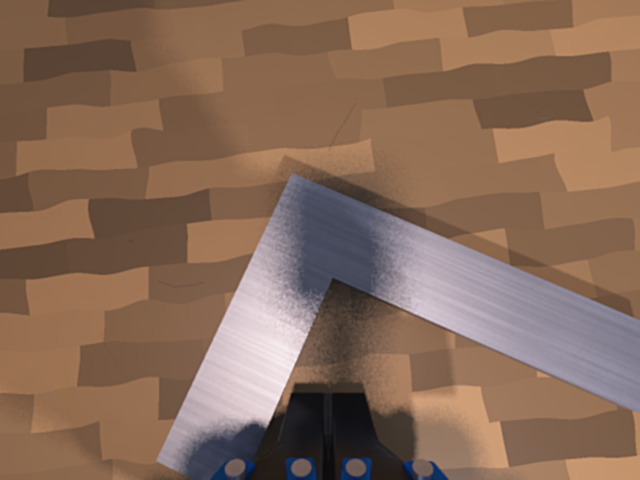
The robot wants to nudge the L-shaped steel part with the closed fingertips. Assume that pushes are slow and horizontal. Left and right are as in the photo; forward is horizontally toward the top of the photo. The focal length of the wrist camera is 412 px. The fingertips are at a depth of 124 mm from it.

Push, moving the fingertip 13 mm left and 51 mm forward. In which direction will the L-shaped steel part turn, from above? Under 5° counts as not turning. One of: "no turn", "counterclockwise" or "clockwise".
clockwise

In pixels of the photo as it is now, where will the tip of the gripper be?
(285, 250)

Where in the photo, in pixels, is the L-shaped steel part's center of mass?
(379, 314)
